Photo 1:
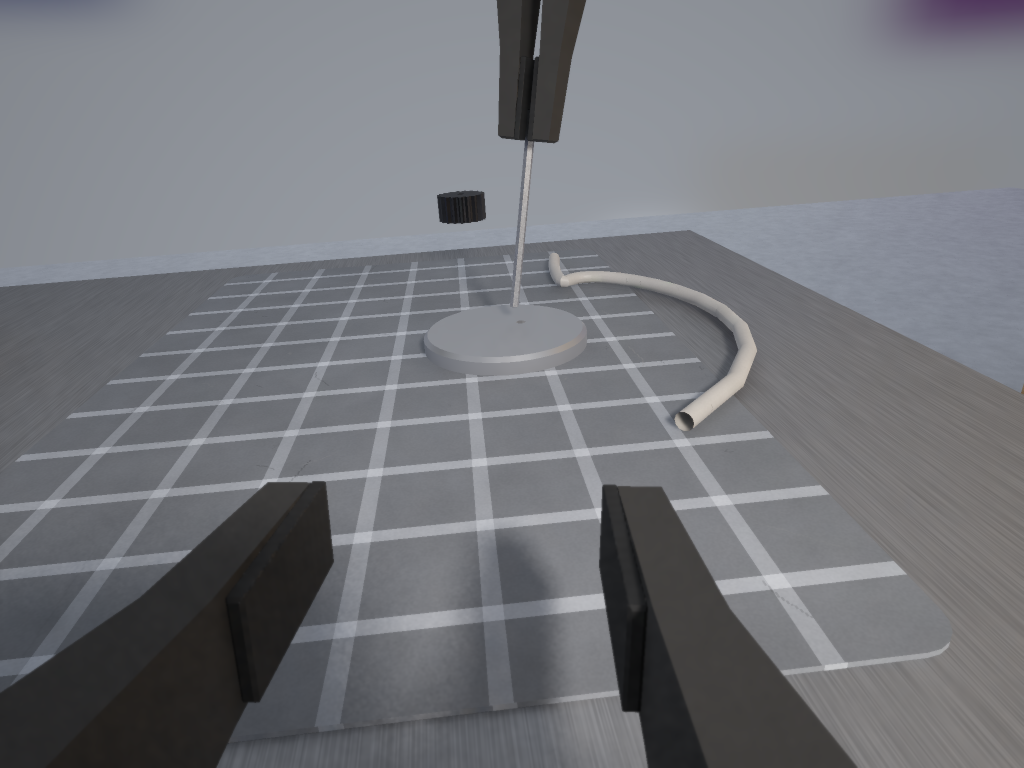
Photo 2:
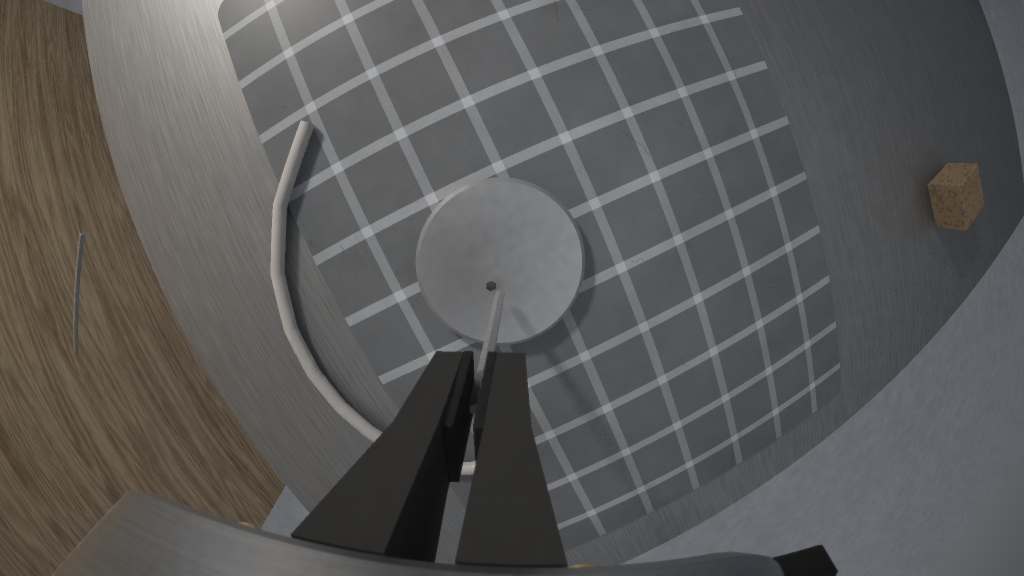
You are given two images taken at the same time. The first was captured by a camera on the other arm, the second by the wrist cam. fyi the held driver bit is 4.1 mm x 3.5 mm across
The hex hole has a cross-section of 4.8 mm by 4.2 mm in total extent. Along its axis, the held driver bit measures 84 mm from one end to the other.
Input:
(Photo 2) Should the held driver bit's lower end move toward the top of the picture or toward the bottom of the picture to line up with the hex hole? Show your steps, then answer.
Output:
Tip at (500, 293), hex hole at (491, 286)
Gap along the axis ≈ 6.7 mm
Pushed straight in, it lands at (499, 290)
Its miss has a component of 4.0 px toward the bottom of the picture
Scale that way ≈ 2.29 px/mm
Offset = 4.0 / 2.29 = 1.7 mm
Answer: Up
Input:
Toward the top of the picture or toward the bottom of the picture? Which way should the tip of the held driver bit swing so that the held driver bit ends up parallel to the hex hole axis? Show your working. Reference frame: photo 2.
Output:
Tip at (500, 293)
50 mm back along its center line: (489, 346)
If it were straight, that would be at (508, 330)
The difference has a component of 16.0 px toward the bottom of the picture
At about 3.15 px/mm, that's 16.0 / 3.15 = 5.1 mm
Its back end leans asin(5.1 / 50) = 6° that way, so its tip points toward the top of the picture
Answer: Down
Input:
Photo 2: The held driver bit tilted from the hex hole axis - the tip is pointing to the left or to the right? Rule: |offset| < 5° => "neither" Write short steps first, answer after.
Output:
Tip at (500, 293)
50 mm back along its center line: (489, 346)
If it were straight, that would be at (508, 330)
The difference has a component of 19.6 px to the left
At about 3.33 px/mm, that's 19.6 / 3.33 = 5.9 mm
Its back end leans asin(5.9 / 50) = 7° that way, so its tip points to the right
Answer: Right
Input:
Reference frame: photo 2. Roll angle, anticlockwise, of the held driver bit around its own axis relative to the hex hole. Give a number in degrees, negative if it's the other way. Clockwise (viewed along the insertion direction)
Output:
1
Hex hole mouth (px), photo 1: (520, 321)
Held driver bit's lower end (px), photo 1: (514, 306)
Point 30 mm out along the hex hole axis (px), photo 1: (517, 257)
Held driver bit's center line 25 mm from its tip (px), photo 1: (519, 252)
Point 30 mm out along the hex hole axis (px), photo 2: (493, 303)
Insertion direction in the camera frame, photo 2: [-0.08, -0.20, 0.98]
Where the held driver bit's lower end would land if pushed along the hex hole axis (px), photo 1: (515, 320)
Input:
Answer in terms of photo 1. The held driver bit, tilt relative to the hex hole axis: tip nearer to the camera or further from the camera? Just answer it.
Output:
Nearer
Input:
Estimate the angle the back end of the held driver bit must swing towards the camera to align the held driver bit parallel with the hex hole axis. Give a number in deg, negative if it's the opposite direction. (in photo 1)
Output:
3
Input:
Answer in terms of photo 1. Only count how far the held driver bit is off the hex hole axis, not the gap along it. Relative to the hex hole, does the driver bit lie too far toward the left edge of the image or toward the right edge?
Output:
It lies too far toward the left edge.
